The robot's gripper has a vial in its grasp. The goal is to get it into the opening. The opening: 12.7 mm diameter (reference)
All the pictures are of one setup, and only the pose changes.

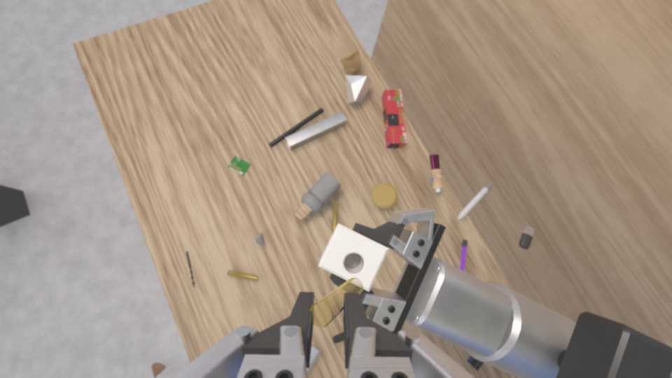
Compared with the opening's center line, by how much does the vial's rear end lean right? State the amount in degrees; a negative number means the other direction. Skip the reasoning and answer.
-21.0
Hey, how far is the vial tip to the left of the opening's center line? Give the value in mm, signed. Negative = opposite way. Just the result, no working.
2
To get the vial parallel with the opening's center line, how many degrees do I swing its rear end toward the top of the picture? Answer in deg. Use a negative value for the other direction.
1.2
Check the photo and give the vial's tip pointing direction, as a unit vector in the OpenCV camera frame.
[0.34, 0.09, 0.94]
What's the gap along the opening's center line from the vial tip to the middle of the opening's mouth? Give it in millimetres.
Unclear from nearly end-on: about 16 to 35 mm. A look from the side would settle it.

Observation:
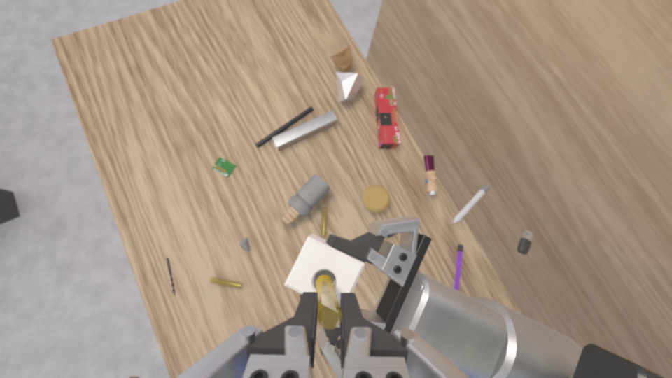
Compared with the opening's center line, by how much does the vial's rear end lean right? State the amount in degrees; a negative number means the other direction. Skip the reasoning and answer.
4.1
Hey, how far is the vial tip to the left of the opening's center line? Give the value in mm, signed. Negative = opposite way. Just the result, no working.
0
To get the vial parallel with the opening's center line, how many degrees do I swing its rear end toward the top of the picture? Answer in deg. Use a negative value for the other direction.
3.2
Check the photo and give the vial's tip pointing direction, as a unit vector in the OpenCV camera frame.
[-0.09, 0.06, 0.99]
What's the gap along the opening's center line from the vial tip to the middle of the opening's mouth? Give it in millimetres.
Unclear from nearly end-on: about 0 to 11 mm. A look from the side would settle it.

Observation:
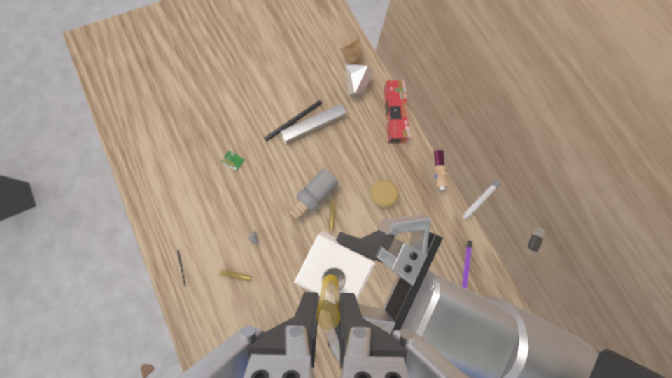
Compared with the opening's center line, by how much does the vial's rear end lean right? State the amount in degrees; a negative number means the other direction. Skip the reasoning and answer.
0.4
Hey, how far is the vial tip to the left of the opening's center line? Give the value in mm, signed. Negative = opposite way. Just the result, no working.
2
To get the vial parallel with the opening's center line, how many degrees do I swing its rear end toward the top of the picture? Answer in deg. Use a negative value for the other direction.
1.8
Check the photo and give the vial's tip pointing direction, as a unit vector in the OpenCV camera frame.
[0.00, 0.06, 1.00]
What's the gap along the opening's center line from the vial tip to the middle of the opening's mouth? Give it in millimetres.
Unclear from nearly end-on: about 0 to 11 mm. A look from the side would settle it.

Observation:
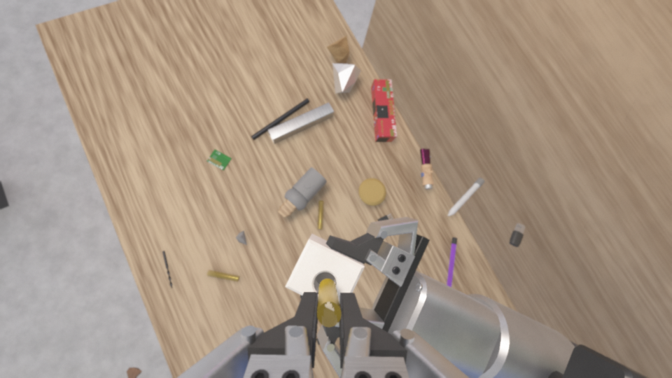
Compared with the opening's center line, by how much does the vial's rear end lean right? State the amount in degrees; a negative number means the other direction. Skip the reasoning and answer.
0.4
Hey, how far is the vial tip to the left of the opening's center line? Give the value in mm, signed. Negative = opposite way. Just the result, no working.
-1
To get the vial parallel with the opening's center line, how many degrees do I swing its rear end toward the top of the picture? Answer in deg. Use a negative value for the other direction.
-2.8
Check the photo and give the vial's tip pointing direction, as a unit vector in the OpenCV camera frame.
[-0.04, 0.13, 0.99]
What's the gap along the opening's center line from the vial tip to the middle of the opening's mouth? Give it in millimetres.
Unclear from nearly end-on: about 0 to 14 mm. A look from the side would settle it.

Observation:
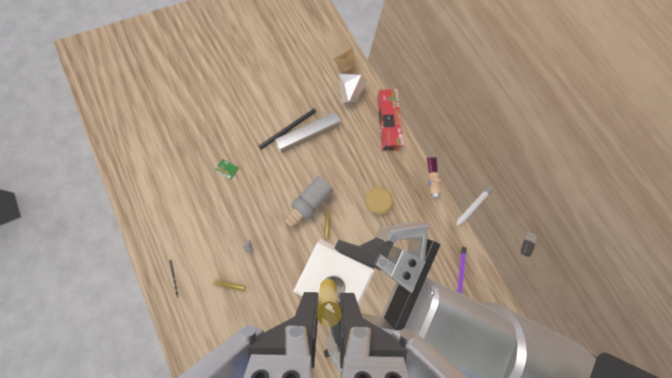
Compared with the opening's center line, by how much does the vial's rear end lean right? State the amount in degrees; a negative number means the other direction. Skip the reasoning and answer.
1.1
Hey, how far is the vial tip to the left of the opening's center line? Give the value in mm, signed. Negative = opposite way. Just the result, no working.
3
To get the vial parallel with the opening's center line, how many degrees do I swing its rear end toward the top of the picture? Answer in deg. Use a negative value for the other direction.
-0.7
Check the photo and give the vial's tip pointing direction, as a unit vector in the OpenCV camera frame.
[-0.04, 0.13, 0.99]
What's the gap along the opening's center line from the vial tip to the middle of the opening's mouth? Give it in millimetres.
Unclear from nearly end-on: about 0 to 10 mm. A look from the side would settle it.
